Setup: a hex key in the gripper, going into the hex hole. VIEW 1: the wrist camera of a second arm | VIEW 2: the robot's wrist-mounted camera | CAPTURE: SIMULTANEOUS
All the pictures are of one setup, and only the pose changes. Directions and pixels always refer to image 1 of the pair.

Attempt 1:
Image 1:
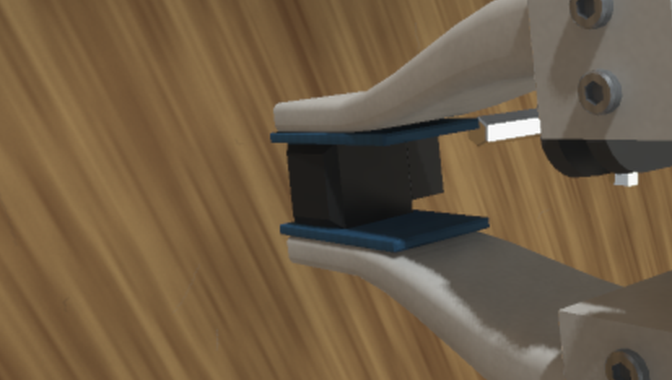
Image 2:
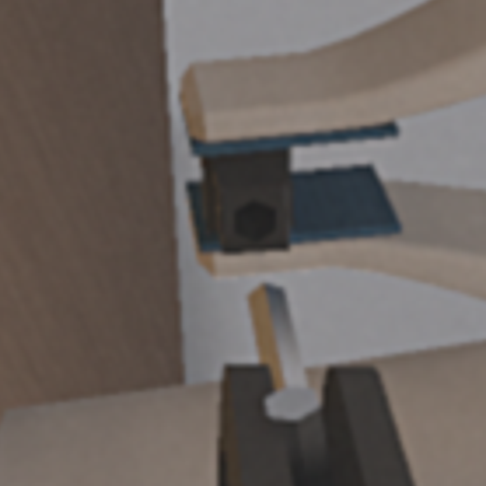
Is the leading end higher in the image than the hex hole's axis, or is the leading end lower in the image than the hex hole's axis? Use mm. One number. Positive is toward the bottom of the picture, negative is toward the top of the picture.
-3

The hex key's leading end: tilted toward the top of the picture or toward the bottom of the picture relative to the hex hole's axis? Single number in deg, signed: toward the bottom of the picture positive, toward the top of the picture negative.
-2

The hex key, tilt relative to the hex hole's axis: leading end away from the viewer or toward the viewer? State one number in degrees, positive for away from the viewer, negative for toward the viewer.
1
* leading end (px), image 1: (476, 131)
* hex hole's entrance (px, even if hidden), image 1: (423, 161)
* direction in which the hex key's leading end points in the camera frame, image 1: [-0.79, 0.07, -0.60]
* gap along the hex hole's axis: 13 mm

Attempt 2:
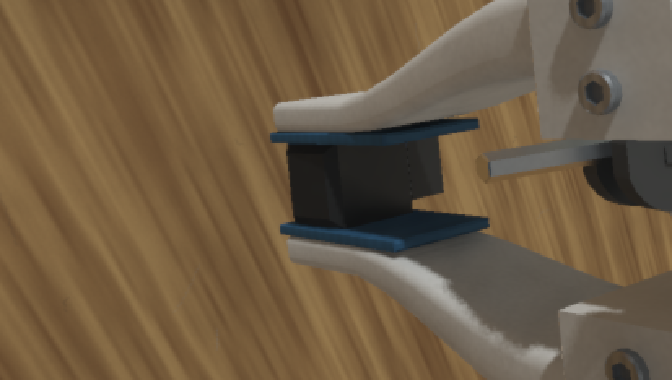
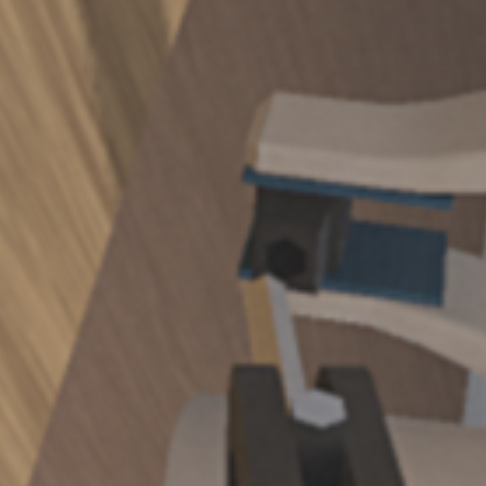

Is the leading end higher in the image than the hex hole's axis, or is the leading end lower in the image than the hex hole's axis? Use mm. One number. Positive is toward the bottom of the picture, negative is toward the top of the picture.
3

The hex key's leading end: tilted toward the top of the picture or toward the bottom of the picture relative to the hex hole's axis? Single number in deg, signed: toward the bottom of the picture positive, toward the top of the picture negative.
-3

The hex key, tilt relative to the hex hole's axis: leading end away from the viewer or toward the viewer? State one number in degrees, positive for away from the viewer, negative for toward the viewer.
16
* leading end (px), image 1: (482, 168)
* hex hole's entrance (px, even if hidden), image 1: (423, 161)
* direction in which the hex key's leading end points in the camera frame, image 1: [-0.92, 0.11, -0.37]
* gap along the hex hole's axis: 14 mm

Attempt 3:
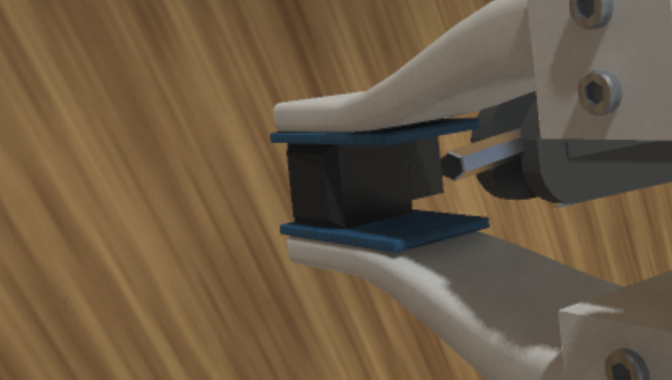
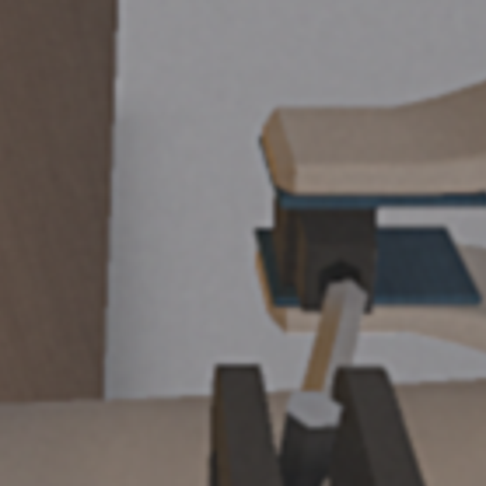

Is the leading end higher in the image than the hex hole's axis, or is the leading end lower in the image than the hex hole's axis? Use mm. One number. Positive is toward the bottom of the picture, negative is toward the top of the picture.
2

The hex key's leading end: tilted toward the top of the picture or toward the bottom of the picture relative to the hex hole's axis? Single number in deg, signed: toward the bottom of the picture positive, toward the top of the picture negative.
3

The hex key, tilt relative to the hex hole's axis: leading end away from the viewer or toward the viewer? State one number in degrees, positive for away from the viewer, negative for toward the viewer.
-16
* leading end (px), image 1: (450, 166)
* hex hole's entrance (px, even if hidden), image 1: (423, 161)
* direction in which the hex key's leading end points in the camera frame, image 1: [-0.58, 0.08, -0.81]
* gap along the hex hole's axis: 7 mm

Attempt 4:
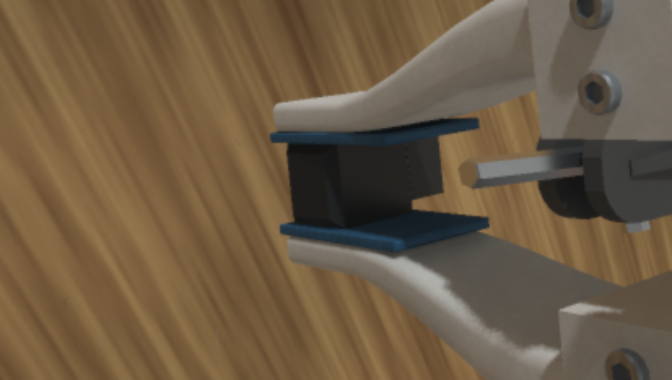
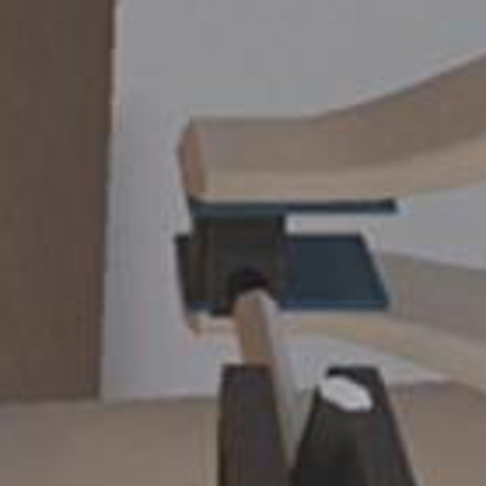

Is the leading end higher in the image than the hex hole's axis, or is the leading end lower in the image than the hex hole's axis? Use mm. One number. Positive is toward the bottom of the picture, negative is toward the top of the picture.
4

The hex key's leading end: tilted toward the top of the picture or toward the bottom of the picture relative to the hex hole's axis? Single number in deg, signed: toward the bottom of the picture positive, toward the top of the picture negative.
-4
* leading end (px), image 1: (468, 173)
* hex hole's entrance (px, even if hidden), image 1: (423, 161)
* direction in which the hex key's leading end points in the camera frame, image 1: [-0.79, 0.02, -0.61]
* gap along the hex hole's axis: 10 mm

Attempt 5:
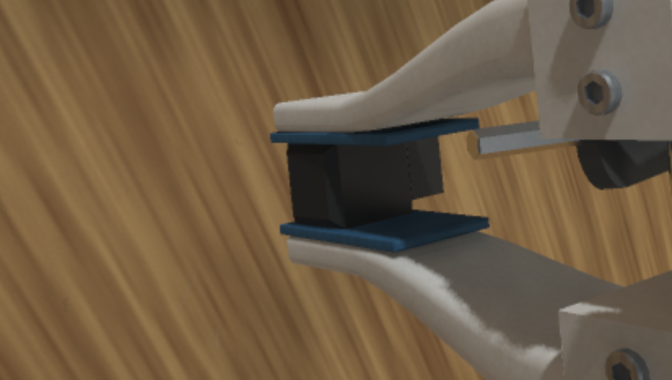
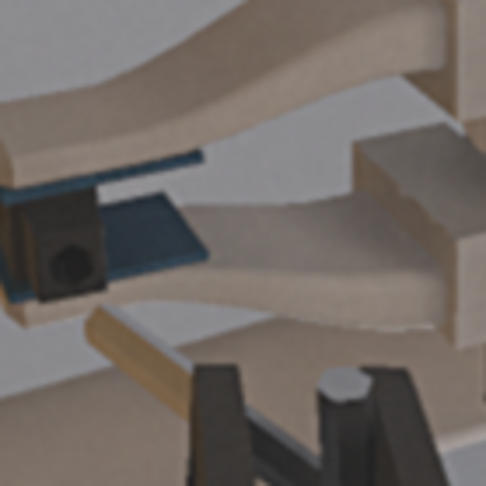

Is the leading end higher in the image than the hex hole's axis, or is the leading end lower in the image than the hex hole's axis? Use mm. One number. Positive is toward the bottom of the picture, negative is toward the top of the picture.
-1

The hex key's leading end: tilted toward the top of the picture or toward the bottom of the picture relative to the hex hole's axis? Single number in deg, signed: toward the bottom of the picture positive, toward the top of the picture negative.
-3

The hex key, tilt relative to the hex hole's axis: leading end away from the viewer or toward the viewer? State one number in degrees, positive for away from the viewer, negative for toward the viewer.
20
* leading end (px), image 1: (472, 145)
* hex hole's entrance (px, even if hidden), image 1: (423, 161)
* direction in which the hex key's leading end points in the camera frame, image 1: [-0.95, 0.10, -0.30]
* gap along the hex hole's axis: 11 mm

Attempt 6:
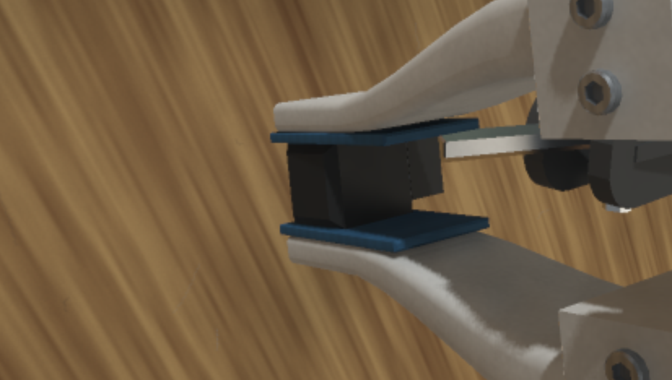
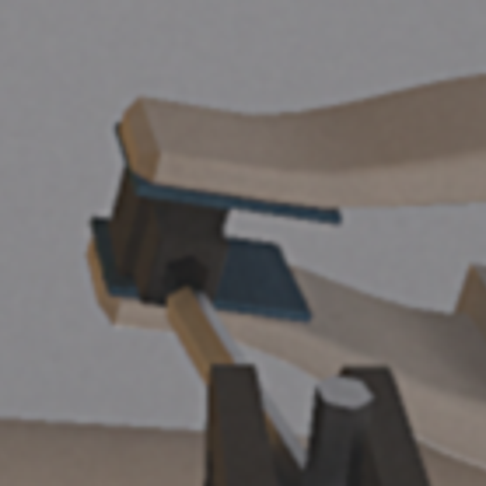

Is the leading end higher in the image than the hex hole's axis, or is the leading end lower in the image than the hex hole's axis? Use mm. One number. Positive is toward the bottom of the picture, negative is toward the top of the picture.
-2

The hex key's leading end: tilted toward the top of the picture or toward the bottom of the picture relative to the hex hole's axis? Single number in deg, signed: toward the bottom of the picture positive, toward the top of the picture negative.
-5

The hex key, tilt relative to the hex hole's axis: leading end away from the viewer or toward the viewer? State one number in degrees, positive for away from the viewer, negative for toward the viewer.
8
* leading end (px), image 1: (435, 147)
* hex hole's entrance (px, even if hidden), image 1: (423, 161)
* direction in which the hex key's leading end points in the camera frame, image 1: [-0.88, 0.04, -0.48]
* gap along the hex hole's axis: 3 mm
